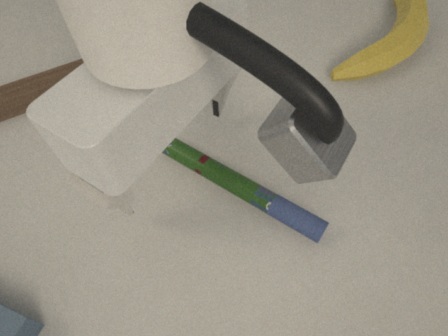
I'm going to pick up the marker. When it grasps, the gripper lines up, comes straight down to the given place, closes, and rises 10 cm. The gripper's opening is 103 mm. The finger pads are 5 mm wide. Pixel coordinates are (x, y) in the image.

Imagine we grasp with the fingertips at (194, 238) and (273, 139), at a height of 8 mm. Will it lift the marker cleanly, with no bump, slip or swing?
Yes
